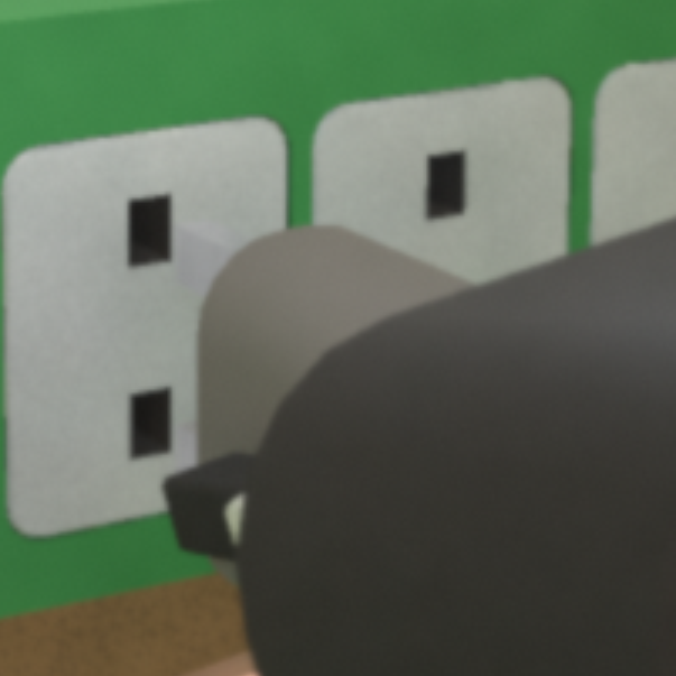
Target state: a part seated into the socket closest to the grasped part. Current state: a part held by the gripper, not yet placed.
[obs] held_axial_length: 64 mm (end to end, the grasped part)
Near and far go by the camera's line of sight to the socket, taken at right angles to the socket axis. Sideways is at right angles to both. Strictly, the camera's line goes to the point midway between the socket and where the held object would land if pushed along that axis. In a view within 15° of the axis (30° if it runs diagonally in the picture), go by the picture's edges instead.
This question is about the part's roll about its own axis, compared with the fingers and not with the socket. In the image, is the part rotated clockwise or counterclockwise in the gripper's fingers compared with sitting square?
clockwise
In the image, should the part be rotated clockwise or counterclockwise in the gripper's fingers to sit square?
counterclockwise
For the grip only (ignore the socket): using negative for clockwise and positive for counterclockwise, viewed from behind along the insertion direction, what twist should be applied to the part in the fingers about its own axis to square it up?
8°
